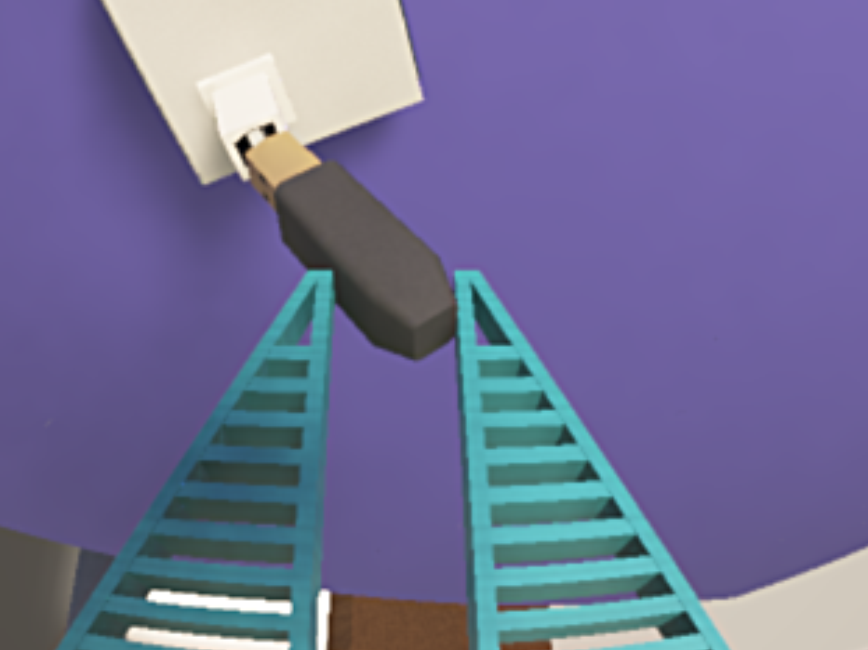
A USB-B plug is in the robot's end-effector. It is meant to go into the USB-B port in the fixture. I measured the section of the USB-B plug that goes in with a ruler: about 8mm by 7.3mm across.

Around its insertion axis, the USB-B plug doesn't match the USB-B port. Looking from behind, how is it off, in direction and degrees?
Clockwise by 12.4°
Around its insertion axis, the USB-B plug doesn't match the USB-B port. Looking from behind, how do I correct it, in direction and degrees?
Counter-clockwise by 12.4°
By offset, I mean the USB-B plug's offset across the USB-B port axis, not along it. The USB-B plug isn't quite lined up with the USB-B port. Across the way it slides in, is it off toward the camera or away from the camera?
toward
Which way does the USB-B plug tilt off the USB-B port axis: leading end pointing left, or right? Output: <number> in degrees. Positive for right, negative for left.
-18.7
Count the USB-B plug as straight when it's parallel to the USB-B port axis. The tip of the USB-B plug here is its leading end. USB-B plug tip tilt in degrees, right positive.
-18.7
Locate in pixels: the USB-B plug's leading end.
x=267, y=158
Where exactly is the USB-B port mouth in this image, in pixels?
x=260, y=147
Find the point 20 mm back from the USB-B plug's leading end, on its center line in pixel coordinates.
x=338, y=232
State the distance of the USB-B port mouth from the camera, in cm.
11.7 cm
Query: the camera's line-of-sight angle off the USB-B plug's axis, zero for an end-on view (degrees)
43.0°
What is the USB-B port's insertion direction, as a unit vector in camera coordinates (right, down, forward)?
[-0.30, -0.67, 0.68]
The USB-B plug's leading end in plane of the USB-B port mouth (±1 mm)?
no
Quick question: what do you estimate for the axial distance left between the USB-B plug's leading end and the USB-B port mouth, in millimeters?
8.7 mm
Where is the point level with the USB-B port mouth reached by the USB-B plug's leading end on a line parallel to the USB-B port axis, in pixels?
x=258, y=125
